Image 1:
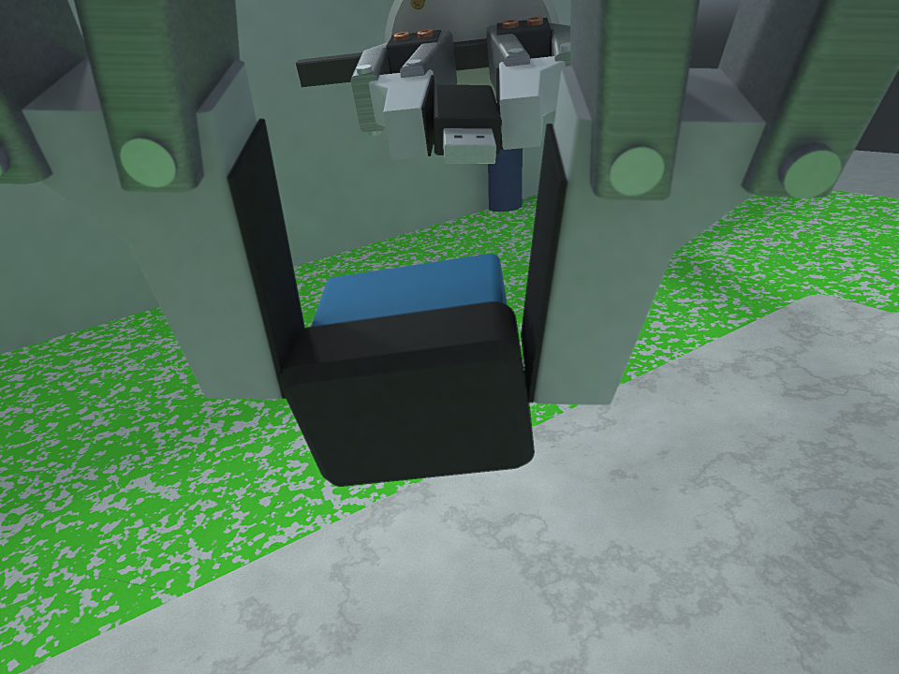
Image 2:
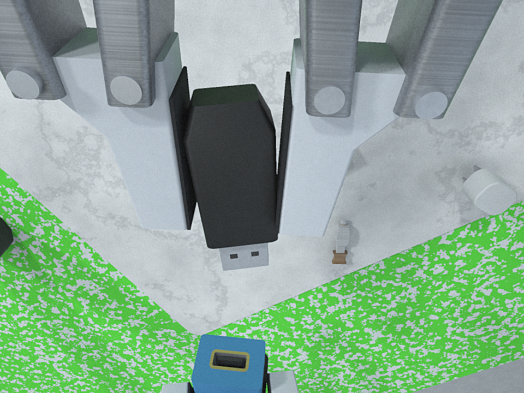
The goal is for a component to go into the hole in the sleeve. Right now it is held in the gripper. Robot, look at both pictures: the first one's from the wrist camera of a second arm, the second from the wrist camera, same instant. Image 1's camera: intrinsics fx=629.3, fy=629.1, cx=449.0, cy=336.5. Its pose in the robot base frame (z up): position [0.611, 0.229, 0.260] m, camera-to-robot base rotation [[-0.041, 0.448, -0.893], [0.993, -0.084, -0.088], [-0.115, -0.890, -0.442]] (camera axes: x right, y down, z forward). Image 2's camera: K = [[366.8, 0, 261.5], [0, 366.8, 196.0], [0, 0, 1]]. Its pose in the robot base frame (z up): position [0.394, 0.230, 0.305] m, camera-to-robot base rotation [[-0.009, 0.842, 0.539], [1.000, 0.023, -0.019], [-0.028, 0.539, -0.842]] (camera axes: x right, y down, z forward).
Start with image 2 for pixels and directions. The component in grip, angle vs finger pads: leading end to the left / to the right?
Right
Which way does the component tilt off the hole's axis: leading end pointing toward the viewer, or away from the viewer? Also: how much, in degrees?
Toward, 1 degree
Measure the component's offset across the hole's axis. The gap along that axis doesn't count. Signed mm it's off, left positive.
-6.9 mm
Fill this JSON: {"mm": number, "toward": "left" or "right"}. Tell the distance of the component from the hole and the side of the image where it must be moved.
{"mm": 6.9, "toward": "left"}
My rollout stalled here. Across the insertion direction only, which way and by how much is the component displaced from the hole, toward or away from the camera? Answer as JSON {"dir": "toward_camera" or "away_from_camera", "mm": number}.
{"dir": "toward_camera", "mm": 1.9}
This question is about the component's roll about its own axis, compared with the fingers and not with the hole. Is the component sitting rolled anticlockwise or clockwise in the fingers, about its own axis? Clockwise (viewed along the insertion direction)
Anticlockwise
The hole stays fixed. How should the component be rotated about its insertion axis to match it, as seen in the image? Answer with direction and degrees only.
clockwise 12 degrees
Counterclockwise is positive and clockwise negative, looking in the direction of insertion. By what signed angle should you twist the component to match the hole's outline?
-12°
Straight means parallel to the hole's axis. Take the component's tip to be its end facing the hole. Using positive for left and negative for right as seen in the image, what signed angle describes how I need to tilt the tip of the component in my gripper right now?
3°
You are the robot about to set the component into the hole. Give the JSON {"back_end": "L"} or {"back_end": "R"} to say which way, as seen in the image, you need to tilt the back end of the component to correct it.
{"back_end": "R"}
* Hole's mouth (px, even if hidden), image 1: (423, 317)
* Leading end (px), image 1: (470, 154)
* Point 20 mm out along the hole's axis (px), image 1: (430, 253)
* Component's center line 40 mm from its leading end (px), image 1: (462, 104)
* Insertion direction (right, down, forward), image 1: [-0.03, 0.60, -0.80]
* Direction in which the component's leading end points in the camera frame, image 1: [0.03, 0.59, -0.81]
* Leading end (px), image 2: (245, 261)
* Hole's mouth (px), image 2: (229, 360)
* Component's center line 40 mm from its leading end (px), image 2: (229, 131)
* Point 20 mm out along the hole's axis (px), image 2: (227, 335)
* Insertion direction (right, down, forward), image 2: [-0.01, 0.73, 0.68]
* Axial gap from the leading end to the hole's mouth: 63.4 mm
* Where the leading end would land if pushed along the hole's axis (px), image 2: (248, 363)
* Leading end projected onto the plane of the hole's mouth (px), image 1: (468, 308)
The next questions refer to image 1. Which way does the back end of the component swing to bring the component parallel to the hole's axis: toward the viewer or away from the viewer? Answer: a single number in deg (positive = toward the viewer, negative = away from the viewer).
+1
